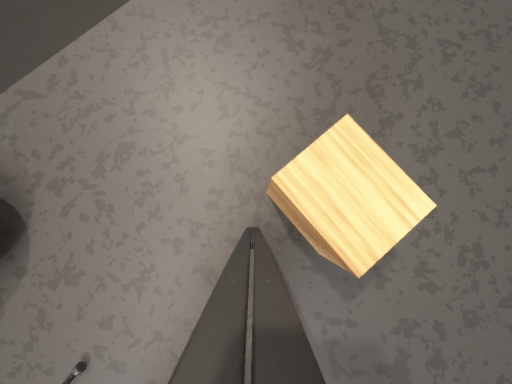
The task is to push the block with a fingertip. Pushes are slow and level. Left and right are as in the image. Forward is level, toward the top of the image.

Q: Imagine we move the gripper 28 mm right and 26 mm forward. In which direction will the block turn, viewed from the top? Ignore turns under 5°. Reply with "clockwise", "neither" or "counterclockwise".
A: clockwise

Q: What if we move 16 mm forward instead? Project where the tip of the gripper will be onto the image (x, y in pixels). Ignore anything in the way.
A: (253, 206)

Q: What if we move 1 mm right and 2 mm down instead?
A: (254, 229)
